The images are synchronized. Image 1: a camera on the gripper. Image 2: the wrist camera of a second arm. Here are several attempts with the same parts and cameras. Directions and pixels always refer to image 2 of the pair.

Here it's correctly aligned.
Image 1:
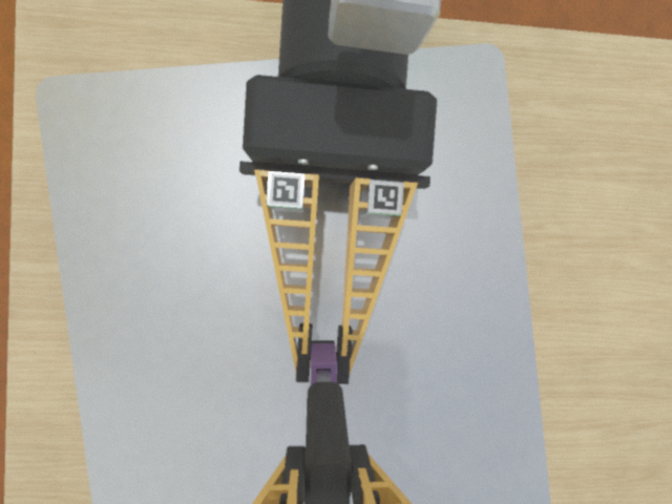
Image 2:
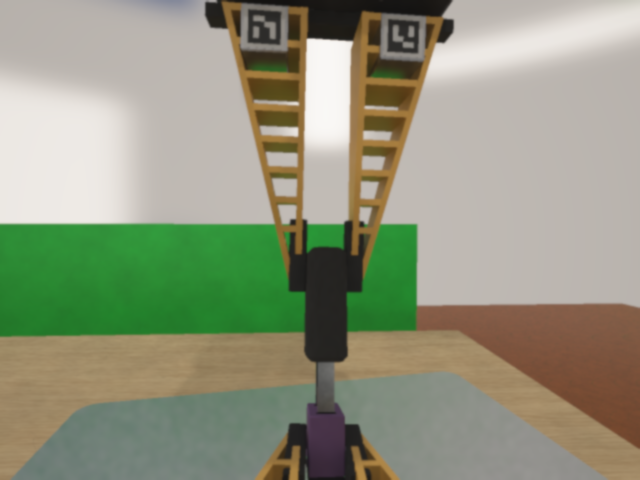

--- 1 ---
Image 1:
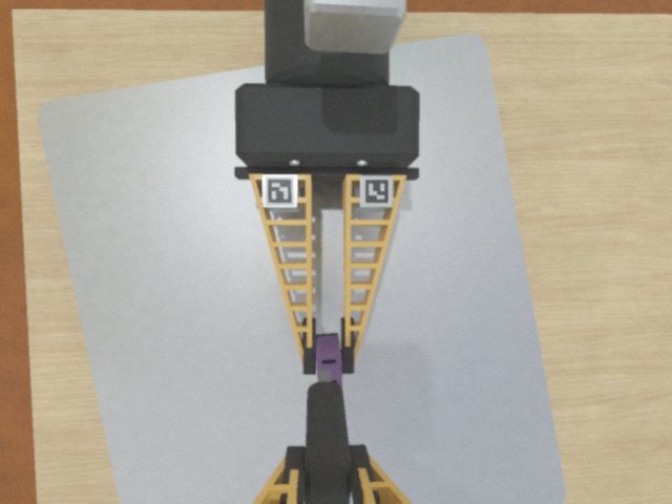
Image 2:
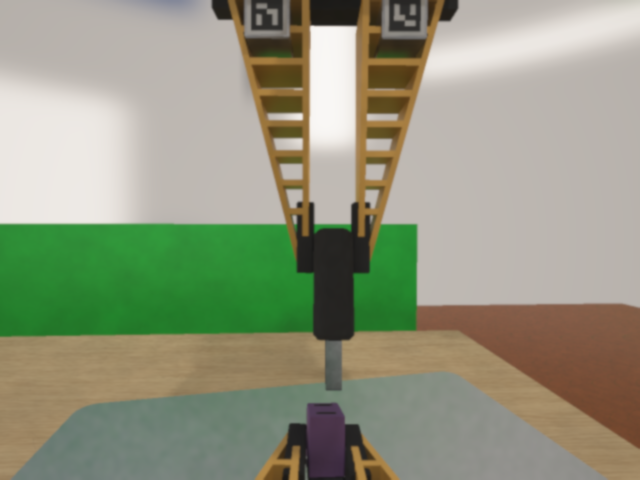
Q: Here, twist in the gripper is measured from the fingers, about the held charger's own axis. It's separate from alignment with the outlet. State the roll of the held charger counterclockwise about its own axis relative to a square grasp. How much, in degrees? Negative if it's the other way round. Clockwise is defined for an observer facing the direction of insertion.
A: 0.0
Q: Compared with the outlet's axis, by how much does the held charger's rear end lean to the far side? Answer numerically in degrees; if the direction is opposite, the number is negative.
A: 0.0
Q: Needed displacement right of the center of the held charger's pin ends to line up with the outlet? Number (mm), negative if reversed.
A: -3.3
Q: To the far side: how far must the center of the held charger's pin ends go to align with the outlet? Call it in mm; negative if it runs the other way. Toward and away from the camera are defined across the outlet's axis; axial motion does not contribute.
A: -0.2
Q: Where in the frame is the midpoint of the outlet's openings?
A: (324, 408)
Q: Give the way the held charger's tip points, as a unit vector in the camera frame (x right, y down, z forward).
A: [-0.01, 0.97, -0.23]
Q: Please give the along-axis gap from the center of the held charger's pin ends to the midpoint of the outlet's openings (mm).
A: 7.9 mm

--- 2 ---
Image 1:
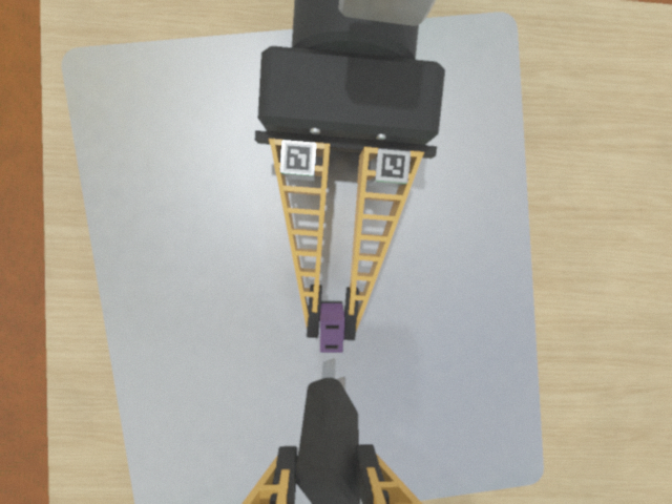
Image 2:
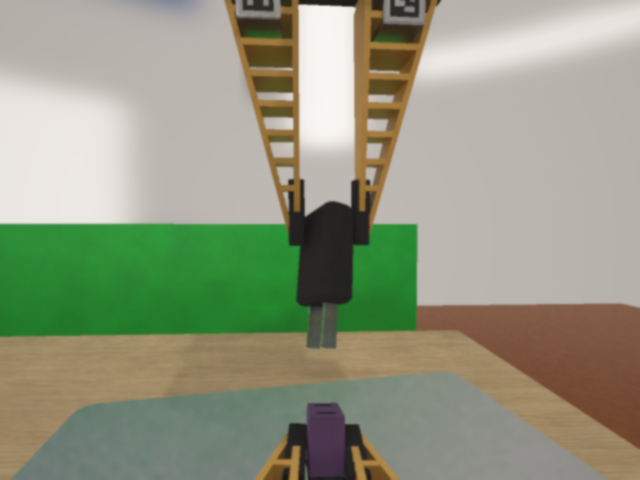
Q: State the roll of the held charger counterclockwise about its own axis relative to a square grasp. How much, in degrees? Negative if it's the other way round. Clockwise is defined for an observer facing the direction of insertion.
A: +26.3
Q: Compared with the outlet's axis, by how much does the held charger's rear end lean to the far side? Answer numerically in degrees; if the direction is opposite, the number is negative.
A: +6.2
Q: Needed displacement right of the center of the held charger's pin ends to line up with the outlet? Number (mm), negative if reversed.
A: +1.7
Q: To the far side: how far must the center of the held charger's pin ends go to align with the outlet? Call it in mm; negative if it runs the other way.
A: -4.2
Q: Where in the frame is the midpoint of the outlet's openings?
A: (324, 408)
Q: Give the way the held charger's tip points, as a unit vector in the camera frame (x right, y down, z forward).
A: [-0.05, 0.94, -0.33]
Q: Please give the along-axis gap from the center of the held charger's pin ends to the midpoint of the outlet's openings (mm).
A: 22.3 mm

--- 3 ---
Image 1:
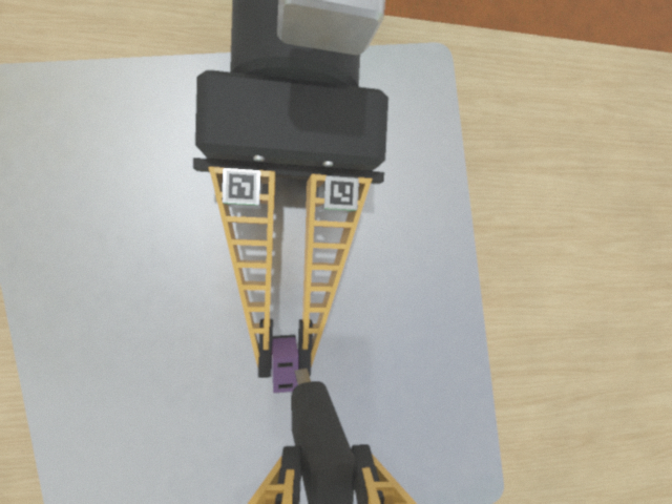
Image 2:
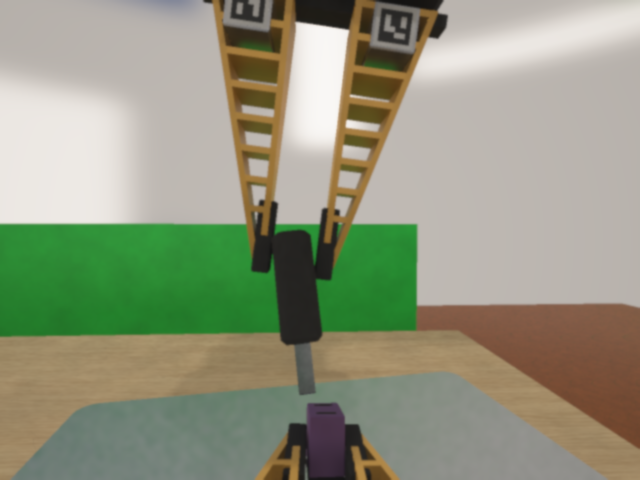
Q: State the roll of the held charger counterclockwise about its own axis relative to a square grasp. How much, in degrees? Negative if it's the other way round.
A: -0.2
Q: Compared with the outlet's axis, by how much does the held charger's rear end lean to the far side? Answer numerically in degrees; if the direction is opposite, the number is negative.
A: +0.6
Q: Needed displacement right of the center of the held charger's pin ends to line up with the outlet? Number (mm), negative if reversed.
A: +7.0
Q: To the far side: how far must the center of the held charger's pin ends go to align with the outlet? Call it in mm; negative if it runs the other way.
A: +1.5
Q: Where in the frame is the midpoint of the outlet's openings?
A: (324, 408)
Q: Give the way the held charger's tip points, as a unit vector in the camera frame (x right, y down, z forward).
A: [0.12, 0.96, -0.23]
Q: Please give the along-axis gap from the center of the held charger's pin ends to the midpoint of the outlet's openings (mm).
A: 6.8 mm
